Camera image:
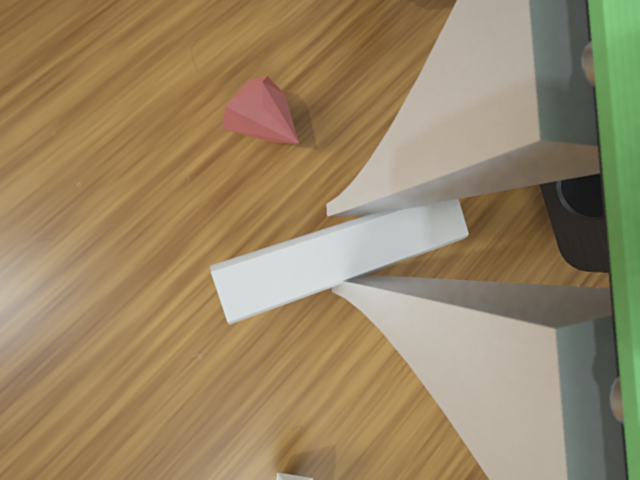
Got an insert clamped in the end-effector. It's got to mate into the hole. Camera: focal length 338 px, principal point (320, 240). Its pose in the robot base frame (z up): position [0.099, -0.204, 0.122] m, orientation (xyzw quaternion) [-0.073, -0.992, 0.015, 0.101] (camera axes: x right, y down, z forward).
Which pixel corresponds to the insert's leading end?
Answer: (453, 214)

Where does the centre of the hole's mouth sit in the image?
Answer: (587, 188)

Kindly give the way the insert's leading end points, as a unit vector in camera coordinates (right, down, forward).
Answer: [0.92, -0.30, 0.23]

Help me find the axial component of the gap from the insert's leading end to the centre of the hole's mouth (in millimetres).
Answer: 43.5 mm

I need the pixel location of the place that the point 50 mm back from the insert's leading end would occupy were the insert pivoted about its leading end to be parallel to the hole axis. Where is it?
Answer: (318, 258)

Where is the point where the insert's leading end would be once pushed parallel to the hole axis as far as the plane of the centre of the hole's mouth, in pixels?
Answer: (552, 182)

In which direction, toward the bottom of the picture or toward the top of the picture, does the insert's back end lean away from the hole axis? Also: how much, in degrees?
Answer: down, 0.9 deg

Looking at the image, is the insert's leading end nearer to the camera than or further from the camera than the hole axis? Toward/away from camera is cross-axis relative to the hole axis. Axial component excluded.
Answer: further

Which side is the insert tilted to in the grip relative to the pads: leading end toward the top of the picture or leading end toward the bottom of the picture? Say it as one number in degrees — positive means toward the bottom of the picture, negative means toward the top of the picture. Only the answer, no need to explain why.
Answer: -14.5

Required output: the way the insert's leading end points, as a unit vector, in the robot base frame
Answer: [-0.99, -0.17, -0.03]

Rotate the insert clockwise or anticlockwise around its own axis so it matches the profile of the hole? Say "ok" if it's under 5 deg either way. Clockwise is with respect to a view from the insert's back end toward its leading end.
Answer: ok

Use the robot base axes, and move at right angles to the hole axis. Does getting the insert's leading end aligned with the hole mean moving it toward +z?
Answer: yes

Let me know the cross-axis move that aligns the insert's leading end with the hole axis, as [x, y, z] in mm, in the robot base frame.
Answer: [-0.8, 4.8, 11.8]

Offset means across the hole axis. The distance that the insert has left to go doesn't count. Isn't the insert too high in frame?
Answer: Yes

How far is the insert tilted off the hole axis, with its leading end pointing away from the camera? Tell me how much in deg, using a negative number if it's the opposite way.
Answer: +1.6
